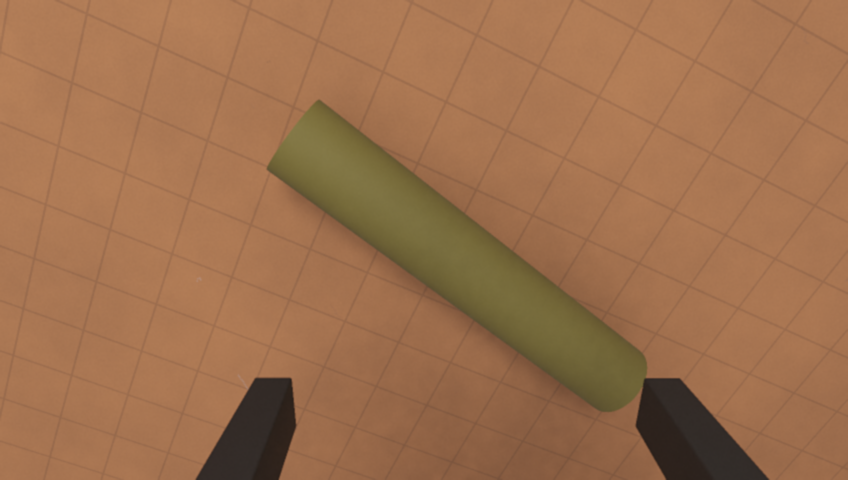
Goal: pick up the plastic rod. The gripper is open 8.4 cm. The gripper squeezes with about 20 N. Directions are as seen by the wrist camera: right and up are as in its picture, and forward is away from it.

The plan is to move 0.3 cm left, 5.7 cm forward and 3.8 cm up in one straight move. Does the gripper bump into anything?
No

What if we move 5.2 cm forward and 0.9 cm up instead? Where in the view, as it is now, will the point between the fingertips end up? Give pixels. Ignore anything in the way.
[454, 328]

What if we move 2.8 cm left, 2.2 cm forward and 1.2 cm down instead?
[361, 421]

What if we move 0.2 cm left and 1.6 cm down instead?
[459, 467]

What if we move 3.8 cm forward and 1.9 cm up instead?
[457, 304]
